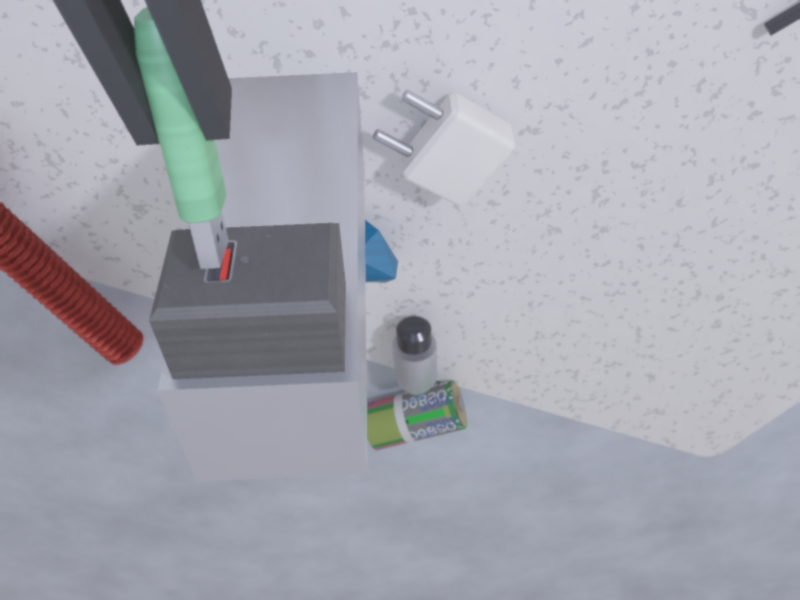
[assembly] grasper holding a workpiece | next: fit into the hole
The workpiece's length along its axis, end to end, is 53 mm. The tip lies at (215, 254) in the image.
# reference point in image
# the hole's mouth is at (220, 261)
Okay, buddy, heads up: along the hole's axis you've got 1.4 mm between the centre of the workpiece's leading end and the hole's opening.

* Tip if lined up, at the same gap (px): (219, 256)
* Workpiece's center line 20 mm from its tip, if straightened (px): (195, 184)
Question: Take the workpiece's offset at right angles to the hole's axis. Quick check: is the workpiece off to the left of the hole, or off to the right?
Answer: It's off to the left.
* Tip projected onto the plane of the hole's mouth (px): (216, 259)
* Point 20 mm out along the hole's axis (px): (201, 191)
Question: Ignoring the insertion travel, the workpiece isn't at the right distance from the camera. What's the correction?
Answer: Bring it closer to the camera.
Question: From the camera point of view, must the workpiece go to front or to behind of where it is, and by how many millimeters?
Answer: To front, 1.1 mm
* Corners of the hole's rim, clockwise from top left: (213, 242), (235, 241), (229, 280), (205, 281)
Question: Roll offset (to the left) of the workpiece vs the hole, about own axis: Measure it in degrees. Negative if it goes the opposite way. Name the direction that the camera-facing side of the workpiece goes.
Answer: 0
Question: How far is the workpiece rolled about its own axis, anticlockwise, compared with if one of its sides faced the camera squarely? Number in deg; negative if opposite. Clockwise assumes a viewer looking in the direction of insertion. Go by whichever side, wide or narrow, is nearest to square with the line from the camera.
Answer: -16
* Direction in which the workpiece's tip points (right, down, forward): [0.07, 0.81, 0.58]
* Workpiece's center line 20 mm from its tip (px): (195, 173)
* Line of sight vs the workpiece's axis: 60°
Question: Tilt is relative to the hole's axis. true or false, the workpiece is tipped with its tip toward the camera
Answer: true
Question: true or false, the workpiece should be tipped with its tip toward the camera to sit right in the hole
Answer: false
